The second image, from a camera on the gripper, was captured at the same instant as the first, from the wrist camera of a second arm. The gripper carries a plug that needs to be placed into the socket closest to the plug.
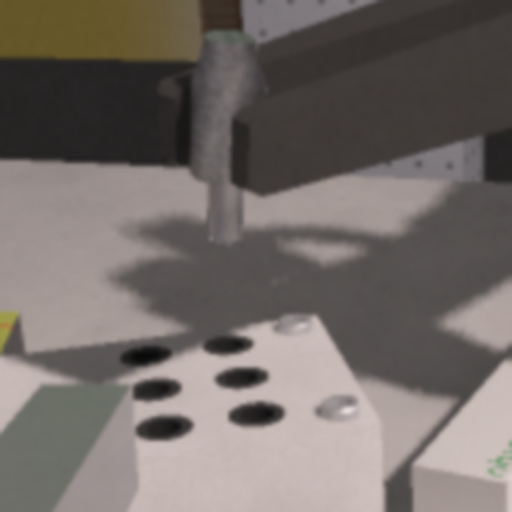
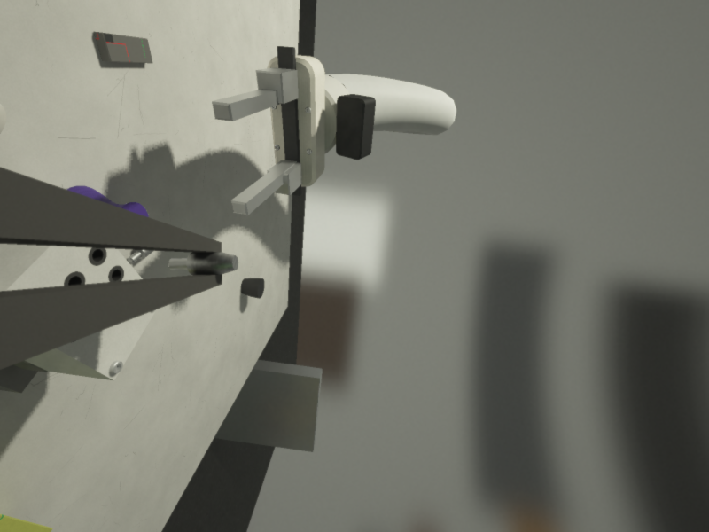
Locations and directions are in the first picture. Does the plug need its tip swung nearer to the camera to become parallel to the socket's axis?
yes
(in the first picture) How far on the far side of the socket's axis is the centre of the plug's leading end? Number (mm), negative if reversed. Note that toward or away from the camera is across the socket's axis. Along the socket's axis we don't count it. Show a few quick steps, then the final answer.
The first picture: tip at (224, 240), socket at (256, 414)
The second picture: tip at (170, 264), socket at (97, 255)
Let g be the gap along the axis, d the offset away from the first picture's camera, and s the offset to the right in the first picture
s ≈ -2.8 mm
In the first picture it looks 27.5 mm out along the axis: 0.9 g + 0.44 d = 27.5
In the second picture it looks 26.8 mm out along the axis: 0.75 g - 0.43 d - 0.5 s = 26.8
Solving: g = 32.1 mm, d = -3.1 mm
Answer: -3.1
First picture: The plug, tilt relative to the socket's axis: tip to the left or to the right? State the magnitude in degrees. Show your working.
Tip at (224, 240)
30 mm back along its center line: (229, 47)
If it were straight, that would be at (206, 42)
The difference has a component of 22.2 px to the right
At about 6.96 px/mm, that's 22.2 / 6.96 = 3.2 mm
Its tail end leans asin(3.2 / 30) = 6° that way, so its tip points to the left
Answer: 6 degrees left
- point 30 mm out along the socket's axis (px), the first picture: (242, 245)
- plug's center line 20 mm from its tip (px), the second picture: (211, 263)
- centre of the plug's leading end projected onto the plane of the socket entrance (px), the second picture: (105, 255)
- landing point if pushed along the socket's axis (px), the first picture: (241, 423)
